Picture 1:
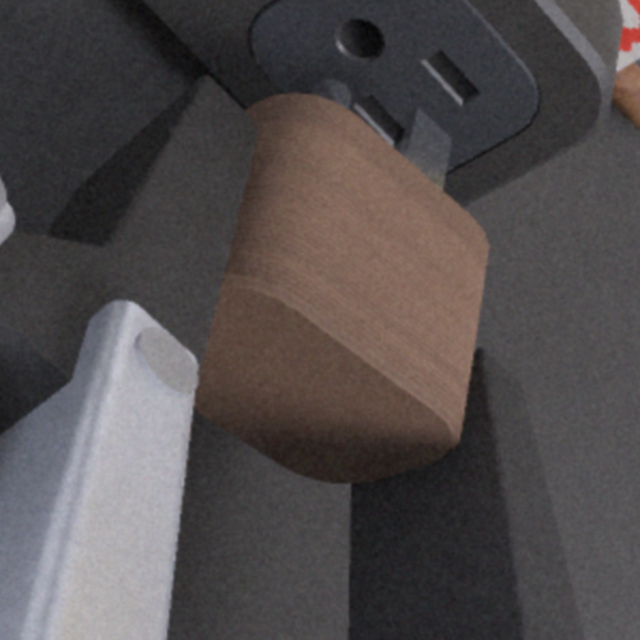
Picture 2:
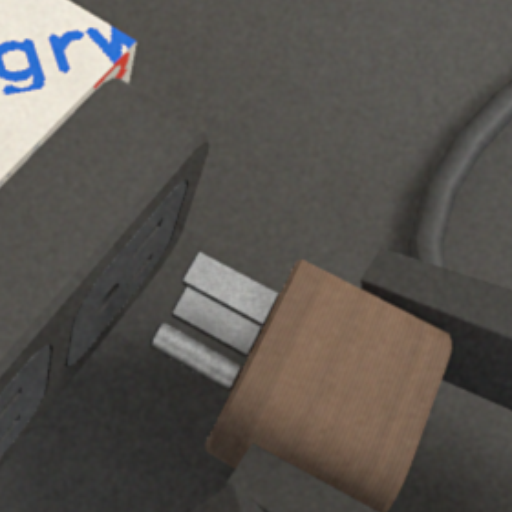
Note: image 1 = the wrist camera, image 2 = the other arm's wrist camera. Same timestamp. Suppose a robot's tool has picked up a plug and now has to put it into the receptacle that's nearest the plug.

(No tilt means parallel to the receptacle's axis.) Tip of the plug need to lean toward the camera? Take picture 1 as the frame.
No

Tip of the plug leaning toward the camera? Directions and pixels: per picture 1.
Yes

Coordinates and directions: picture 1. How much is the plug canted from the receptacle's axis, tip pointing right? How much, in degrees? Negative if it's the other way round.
-6.7

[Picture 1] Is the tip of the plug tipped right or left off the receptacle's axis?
Left

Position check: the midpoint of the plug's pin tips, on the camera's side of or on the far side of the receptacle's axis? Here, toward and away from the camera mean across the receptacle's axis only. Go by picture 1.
Far side
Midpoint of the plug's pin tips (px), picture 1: (366, 121)
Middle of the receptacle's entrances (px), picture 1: (389, 72)
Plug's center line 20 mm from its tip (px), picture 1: (332, 239)
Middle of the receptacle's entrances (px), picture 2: (127, 275)
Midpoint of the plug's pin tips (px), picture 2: (170, 306)
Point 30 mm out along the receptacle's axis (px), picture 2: (277, 383)
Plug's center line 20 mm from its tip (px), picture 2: (278, 366)
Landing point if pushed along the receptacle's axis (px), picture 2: (128, 276)
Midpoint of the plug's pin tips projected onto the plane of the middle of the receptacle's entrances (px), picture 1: (385, 82)

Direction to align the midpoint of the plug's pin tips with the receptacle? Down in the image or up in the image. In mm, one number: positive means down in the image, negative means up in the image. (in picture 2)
0
